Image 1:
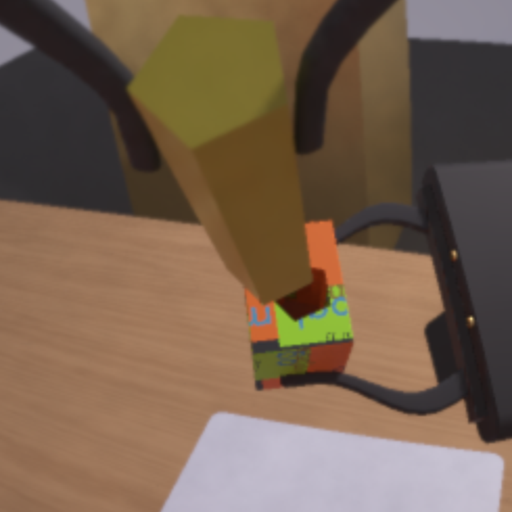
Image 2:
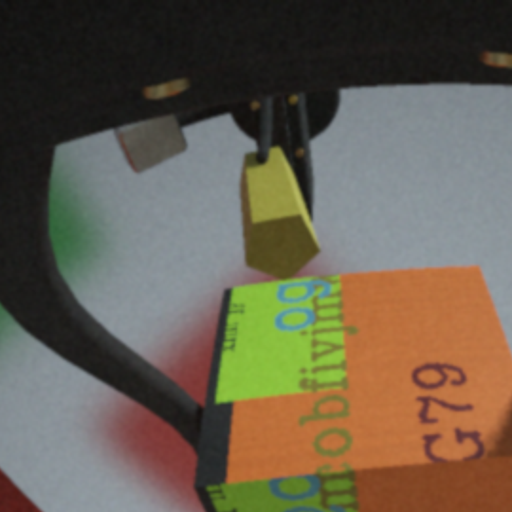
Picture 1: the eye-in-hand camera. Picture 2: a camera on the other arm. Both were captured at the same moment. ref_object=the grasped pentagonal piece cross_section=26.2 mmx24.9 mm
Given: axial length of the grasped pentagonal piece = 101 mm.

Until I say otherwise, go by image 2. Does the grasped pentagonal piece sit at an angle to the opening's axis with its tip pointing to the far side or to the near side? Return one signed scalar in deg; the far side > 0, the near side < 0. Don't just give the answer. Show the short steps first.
Tip at [281, 247]
50 mm back along its center line: [271, 202]
If it were straight, that would be at [287, 188]
The difference has a component of 13.1 px to the far side
At about 2.12 px/mm, that's 13.1 / 2.12 = 6.2 mm
Its rear end leans asin(6.2 / 50) = 7° that way, so its tip points to the near side
Final answer: -7
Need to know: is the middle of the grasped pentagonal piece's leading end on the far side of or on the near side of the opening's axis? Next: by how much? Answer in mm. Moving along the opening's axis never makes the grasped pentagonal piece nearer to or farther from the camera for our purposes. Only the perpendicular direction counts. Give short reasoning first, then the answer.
Image 2: tip at [281, 247], opening at [343, 335]
Image 1: tip at [271, 261], opening at [300, 290]
Let g be the gap along the axis, d the offset away from image 2's camera, and s the offset to the right in image 2
s ≈ -17.6 mm
In image 2 it looks 32.6 mm out along the axis: 0.62 g - 0.78 d - 0.08 s = 32.6
In image 1 it looks -9.3 mm across the axis (right is positive): -0.94 d - 0.34 s = -9.3
Solving: g = 70.8 mm, d = 16.3 mm
Final answer: Far side, 16.3 mm
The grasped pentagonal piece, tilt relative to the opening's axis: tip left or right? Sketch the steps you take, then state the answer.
Tip at [281, 247]
50 mm back along its center line: [271, 202]
If it were straight, that would be at [287, 188]
The difference has a component of 15.3 px left
At about 2.48 px/mm, that's 15.3 / 2.48 = 6.2 mm
Its rear end leans asin(6.2 / 50) = 7° that way, so its tip points right
Final answer: Right
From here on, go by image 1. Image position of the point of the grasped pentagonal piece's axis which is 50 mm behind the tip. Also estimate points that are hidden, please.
[251, 197]
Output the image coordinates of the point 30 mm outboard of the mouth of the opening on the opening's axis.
[303, 258]
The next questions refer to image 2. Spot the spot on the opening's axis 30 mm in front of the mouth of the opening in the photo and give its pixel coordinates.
[339, 269]
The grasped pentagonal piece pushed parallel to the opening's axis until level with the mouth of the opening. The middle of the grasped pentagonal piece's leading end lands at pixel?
[271, 386]
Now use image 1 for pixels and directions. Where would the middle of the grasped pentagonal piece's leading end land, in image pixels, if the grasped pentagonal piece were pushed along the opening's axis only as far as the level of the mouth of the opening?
[272, 339]
